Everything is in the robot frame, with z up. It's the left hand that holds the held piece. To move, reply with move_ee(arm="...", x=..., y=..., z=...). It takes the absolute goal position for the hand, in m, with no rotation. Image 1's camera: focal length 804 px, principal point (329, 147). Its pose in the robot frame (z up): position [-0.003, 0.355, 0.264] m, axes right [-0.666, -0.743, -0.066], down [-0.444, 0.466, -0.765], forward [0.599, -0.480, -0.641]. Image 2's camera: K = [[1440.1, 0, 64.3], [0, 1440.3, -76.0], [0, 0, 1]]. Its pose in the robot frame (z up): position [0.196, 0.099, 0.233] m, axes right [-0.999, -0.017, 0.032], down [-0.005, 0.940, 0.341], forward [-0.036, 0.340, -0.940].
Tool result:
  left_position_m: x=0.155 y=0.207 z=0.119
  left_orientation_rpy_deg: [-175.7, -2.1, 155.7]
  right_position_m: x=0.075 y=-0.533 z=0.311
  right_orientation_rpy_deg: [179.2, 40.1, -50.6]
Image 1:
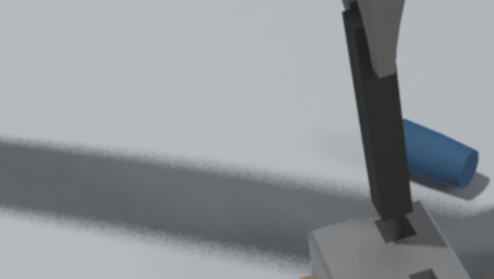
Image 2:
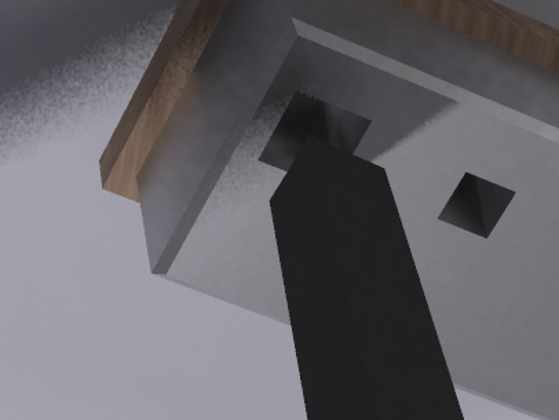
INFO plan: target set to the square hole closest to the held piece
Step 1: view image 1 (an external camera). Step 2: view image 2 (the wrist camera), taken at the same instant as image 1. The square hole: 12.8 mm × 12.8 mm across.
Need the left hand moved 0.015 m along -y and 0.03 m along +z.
move_ee(arm="left", x=0.155, y=0.192, z=0.149)
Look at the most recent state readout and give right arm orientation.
[179.2, 40.1, -50.6]
